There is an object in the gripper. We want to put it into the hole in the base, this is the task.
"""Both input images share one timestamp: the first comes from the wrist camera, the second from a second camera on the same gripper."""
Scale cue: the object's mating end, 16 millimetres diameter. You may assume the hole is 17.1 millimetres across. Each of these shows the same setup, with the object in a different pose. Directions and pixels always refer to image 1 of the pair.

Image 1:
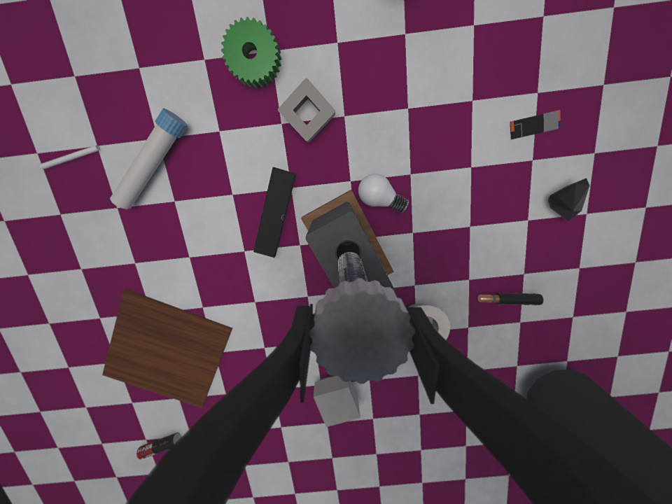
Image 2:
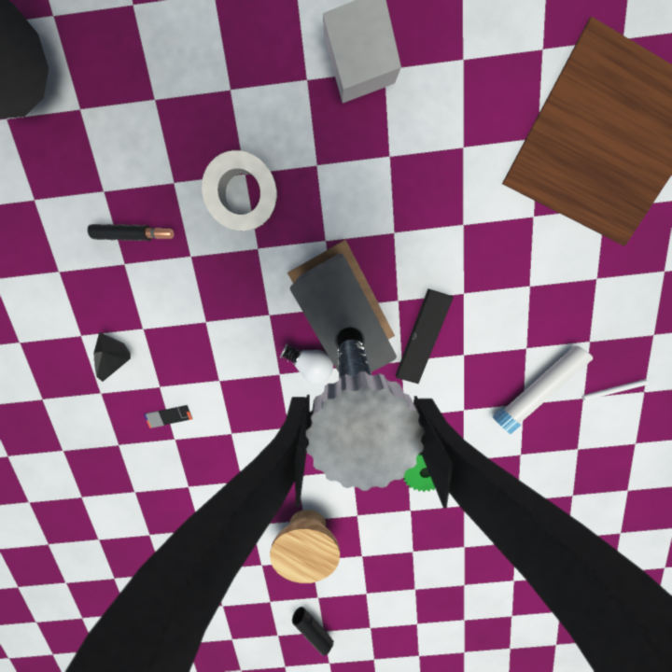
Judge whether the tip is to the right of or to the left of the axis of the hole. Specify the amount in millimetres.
0.0 mm

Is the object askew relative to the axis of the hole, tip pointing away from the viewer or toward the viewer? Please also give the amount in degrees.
0°

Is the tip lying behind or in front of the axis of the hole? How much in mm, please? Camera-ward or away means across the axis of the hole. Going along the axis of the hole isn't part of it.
0.0 mm

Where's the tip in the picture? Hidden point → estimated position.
(349, 262)

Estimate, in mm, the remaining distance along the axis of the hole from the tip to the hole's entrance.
22.5 mm

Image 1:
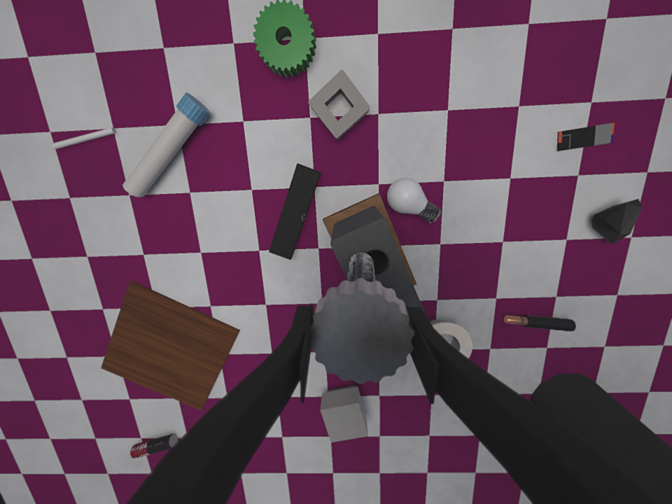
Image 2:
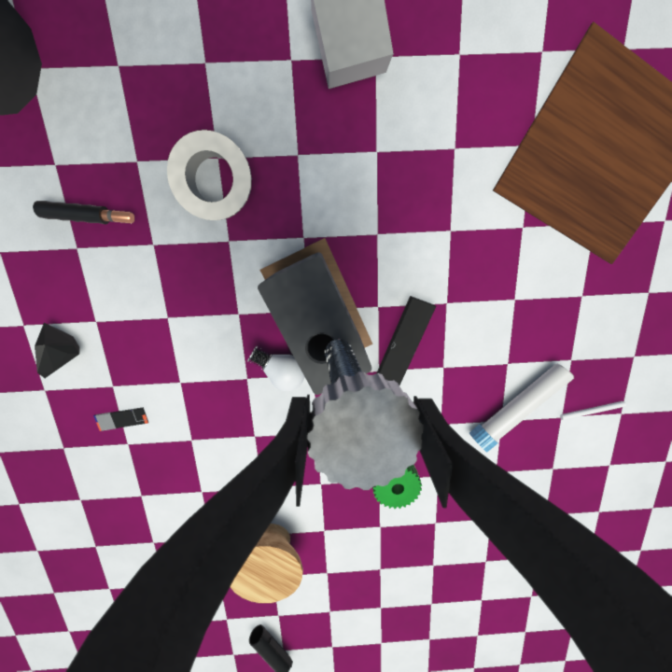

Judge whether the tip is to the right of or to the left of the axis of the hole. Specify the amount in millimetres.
left, 9.1 mm

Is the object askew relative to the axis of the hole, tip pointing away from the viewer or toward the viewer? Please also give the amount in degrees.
away, 1°

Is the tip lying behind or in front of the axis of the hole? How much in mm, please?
in front, 3.3 mm

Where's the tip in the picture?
(361, 263)

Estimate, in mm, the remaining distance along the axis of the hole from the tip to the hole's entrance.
3.9 mm

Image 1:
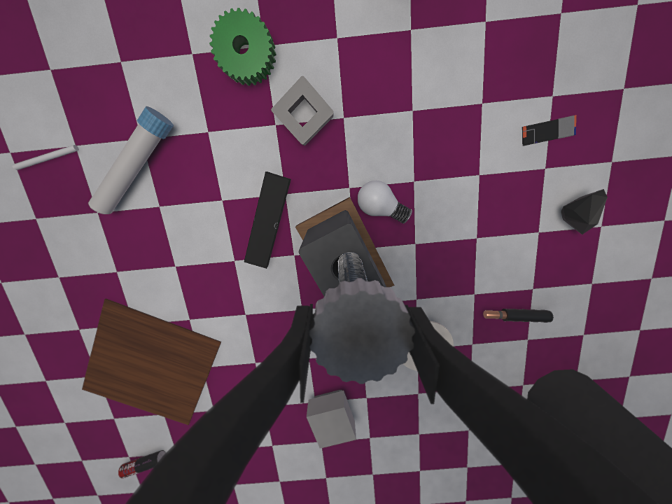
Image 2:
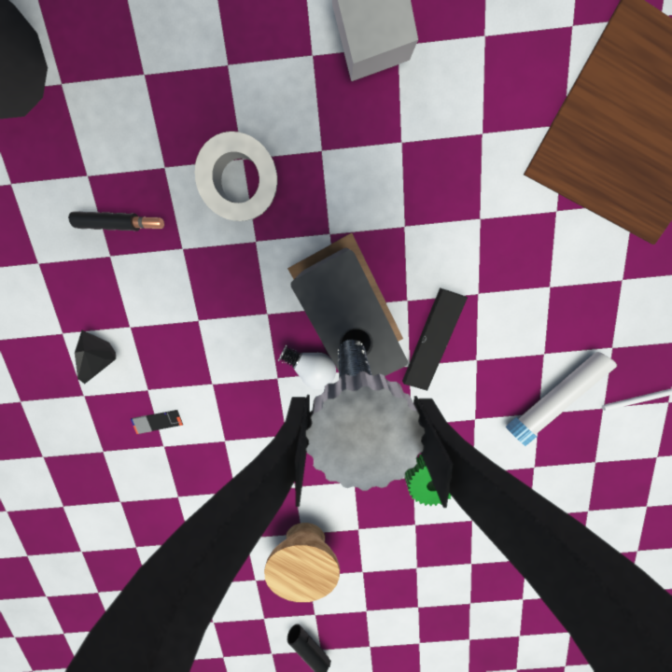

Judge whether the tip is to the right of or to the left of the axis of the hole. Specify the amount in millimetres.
right, 3.3 mm

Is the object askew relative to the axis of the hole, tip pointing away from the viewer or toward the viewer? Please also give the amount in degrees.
0°

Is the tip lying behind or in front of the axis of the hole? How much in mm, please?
in front, 4.1 mm

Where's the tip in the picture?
(349, 262)

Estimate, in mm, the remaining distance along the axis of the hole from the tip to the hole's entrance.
1.6 mm
